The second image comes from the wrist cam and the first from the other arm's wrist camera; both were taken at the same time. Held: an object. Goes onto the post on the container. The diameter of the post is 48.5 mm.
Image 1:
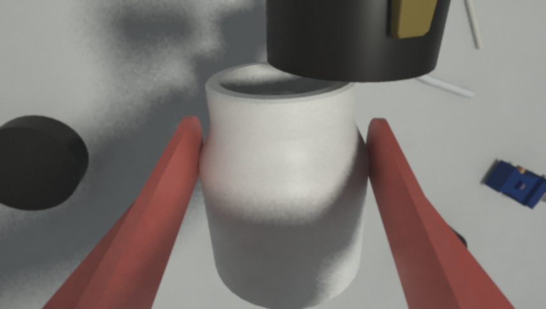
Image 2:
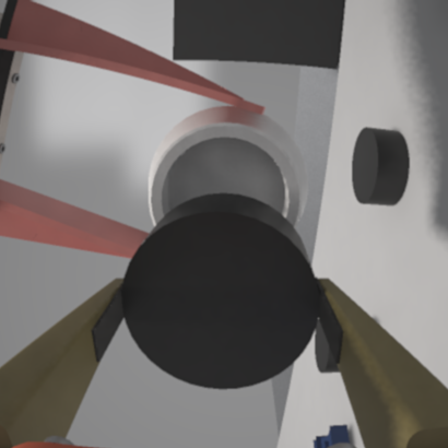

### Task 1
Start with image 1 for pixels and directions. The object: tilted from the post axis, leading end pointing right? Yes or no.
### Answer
No
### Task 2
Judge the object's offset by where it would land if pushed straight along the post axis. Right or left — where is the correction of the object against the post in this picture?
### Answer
Left
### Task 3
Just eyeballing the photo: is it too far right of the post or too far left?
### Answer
It's too far right.
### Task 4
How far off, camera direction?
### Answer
9 mm too far from the camera.
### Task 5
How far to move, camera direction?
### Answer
9 mm toward the camera.
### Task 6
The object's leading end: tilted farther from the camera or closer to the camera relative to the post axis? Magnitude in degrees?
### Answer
Farther, 0.7 degrees
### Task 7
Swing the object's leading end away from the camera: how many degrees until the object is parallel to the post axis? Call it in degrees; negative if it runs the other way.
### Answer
-0.7
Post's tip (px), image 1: (280, 76)
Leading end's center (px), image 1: (347, 59)
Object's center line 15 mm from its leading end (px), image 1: (352, 10)
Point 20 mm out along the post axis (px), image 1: (277, 9)
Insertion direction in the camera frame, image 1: [0.05, 0.89, 0.46]
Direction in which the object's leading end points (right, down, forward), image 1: [0.01, 0.88, 0.48]
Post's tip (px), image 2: (224, 201)
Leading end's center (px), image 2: (224, 276)
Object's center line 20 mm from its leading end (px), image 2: (219, 305)
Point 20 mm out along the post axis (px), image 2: (221, 215)
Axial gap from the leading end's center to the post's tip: 3 mm
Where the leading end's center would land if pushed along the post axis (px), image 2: (224, 273)
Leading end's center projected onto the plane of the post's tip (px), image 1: (347, 68)
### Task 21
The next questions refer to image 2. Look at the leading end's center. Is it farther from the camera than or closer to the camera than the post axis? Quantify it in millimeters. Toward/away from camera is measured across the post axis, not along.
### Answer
Farther, 24 mm
